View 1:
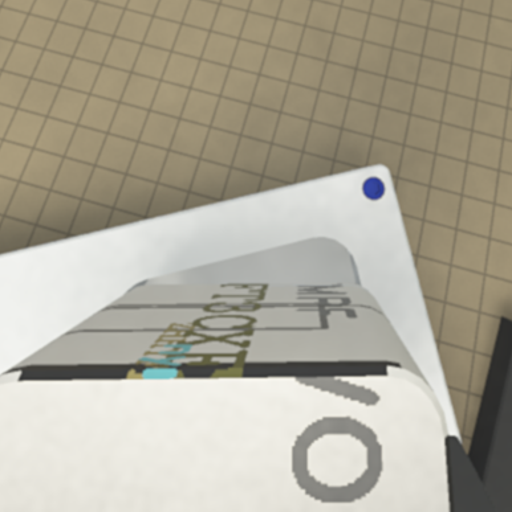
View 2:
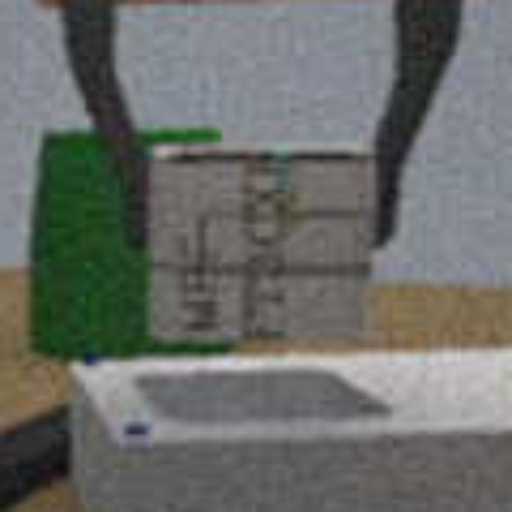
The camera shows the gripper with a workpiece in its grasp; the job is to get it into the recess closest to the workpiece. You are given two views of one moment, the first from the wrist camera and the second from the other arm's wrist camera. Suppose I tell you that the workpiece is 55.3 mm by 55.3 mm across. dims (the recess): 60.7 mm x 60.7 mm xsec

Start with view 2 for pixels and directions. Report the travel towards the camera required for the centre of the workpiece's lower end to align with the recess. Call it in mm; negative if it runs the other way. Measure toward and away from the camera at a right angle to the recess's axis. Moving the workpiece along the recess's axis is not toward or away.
0.2

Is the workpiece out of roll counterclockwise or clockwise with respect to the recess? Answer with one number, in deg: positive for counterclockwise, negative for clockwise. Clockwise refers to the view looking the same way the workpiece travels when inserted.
-13
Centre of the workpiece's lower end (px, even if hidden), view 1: (243, 441)
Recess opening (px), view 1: (253, 397)
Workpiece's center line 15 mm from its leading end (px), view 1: (232, 490)
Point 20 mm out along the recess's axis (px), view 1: (243, 443)
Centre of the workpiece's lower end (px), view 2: (254, 324)
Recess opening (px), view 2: (253, 393)
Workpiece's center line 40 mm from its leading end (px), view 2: (256, 175)
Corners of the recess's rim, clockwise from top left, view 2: (125, 373), (326, 367), (406, 417), (166, 424)
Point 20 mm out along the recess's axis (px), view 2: (254, 320)
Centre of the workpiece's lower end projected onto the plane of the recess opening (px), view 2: (254, 393)
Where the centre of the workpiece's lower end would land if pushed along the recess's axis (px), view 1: (253, 397)

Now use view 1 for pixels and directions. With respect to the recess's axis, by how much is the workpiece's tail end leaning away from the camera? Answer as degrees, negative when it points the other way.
0
